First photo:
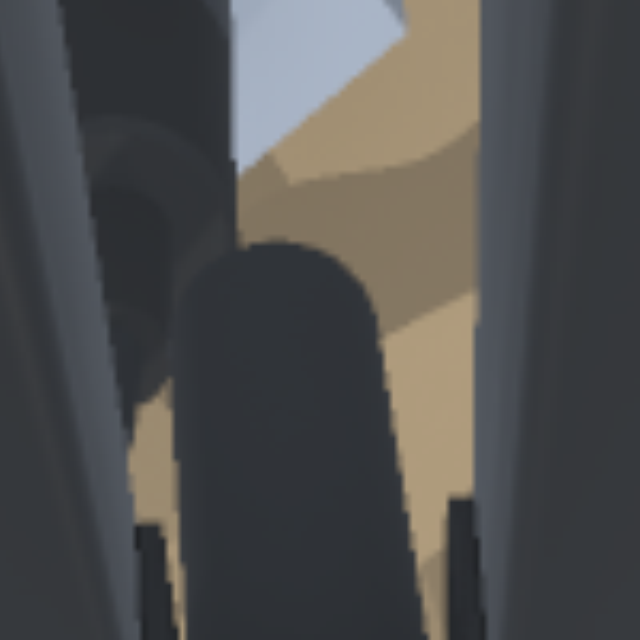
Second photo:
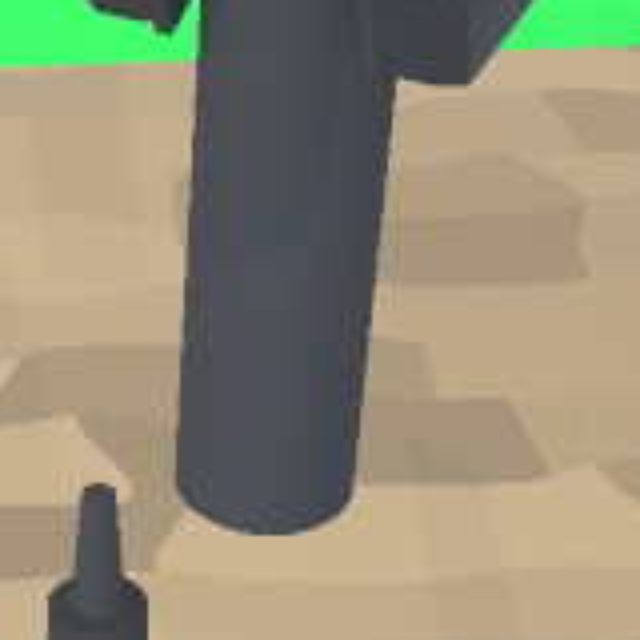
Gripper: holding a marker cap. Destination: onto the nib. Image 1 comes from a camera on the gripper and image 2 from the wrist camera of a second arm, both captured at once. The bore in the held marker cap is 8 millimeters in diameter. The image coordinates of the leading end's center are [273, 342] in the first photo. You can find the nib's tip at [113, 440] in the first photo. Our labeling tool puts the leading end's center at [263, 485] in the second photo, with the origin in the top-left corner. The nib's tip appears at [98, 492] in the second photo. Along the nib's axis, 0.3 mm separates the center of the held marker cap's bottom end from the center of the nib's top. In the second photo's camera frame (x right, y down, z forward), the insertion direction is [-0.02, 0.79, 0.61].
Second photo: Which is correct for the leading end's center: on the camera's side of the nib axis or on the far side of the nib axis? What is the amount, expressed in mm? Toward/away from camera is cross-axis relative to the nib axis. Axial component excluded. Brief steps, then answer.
The second photo: leading end at [263, 485], nib at [98, 492]
The first photo: leading end at [273, 342], nib at [113, 440]
Let g be the gap along the axis, d the offset away from the second photo's camera, and s the offset to the right in the second photo
s ≈ 9.5 mm
In the second photo it looks 0.5 mm out along the axis: 0.82 g + 0.57 d - 0.02 s = 0.5
In the first photo it looks -4.7 mm out along the axis: 0.5 g - 0.74 d - 0.44 s = -4.7
Solving: g = 0.2 mm, d = 0.9 mm
Answer: 0.9 mm to the far side
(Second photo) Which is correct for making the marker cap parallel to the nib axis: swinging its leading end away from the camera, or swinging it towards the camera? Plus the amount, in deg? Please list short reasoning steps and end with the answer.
If it were straight, the marker cap would be seen about 55° from end-on
It's seen about 55° from end-on
Its back end leans 55 - 55 = 0°
Answer: 0 degrees
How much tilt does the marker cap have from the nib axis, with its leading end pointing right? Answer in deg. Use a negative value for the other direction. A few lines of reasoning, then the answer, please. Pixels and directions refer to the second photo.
Leading end at [263, 485]
20 mm back along its center line: [288, 177]
If it were straight, that would be at [280, 174]
The difference has a component of 8.3 px right
At about 18.77 px/mm, that's 8.3 / 18.77 = 0.4 mm
Its back end leans asin(0.4 / 20) = 1° that way, so its leading end points left
Answer: -1
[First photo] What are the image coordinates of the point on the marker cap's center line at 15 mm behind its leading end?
[292, 514]
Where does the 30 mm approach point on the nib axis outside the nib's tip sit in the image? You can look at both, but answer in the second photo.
[101, 4]
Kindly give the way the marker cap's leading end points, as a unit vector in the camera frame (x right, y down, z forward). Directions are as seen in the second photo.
[-0.05, 0.78, 0.63]
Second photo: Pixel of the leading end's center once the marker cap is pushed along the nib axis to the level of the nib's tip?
[263, 489]
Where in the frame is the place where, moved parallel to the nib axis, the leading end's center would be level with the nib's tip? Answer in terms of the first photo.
[272, 339]
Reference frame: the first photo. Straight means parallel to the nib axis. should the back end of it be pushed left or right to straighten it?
left
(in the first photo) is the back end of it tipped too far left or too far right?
right
